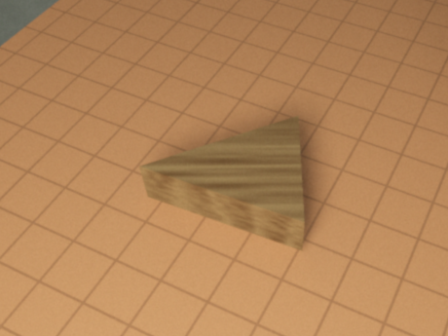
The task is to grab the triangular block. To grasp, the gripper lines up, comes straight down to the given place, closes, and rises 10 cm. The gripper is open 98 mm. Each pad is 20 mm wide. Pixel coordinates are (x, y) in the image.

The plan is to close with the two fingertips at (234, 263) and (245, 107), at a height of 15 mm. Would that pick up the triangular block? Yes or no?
Yes
